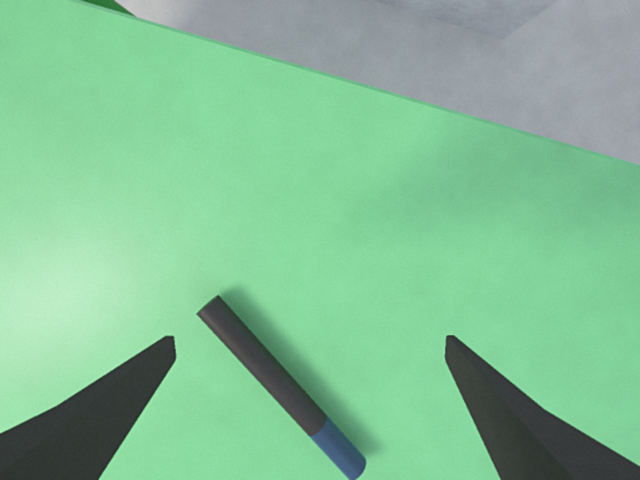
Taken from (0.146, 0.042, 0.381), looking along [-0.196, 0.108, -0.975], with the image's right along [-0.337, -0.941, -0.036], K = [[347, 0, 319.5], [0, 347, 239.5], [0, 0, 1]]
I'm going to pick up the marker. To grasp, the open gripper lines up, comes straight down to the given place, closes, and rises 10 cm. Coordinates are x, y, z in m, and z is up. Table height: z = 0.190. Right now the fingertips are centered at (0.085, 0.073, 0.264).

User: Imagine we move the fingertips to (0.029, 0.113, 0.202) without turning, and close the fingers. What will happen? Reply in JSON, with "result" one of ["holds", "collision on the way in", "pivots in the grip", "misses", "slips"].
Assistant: {"result": "slips"}

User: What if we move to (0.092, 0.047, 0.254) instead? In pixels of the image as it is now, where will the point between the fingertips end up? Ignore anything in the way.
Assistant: (365, 298)

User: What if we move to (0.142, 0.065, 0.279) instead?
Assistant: (266, 198)
